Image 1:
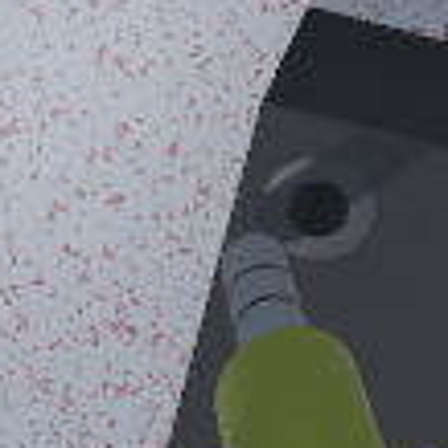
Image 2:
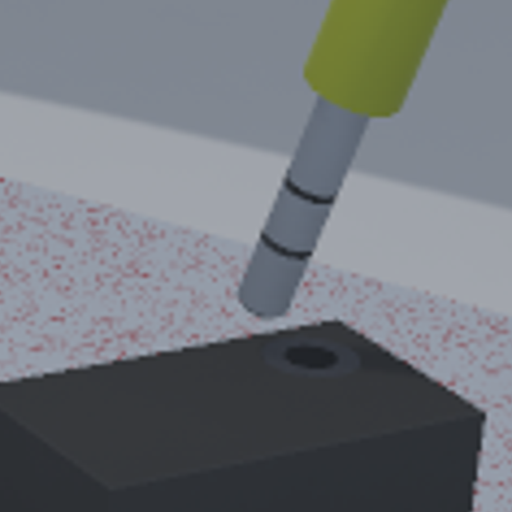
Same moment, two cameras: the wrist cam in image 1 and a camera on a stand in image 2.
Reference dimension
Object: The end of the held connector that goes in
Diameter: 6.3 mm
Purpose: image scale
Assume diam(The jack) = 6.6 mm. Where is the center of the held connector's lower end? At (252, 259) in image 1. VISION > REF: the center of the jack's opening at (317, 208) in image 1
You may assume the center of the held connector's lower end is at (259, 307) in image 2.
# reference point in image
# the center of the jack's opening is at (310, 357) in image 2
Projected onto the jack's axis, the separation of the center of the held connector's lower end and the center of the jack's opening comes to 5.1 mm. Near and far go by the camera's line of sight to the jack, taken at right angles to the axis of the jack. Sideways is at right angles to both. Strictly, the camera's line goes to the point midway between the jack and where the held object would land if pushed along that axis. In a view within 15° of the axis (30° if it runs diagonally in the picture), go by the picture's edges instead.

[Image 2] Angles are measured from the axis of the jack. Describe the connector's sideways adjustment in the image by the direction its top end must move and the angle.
Left, 15°
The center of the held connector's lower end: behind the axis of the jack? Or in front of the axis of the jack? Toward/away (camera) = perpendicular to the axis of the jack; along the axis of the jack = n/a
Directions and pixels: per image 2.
behind
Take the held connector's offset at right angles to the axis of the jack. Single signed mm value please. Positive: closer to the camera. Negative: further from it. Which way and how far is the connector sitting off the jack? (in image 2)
-1
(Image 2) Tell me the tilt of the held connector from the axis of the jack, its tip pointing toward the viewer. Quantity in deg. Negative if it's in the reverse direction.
-7
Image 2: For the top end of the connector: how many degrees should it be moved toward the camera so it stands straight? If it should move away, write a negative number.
-7°
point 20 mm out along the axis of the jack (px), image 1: (286, 299)
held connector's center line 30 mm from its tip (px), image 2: (352, 87)
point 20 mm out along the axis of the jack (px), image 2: (330, 195)
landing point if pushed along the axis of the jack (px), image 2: (255, 348)
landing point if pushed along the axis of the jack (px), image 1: (261, 237)
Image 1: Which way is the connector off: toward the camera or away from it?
Away from the camera, 5 mm.
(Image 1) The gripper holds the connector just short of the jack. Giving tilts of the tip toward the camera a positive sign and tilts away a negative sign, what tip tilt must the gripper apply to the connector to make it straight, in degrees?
+9°
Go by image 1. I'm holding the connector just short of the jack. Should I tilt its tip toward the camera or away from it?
Toward the camera.
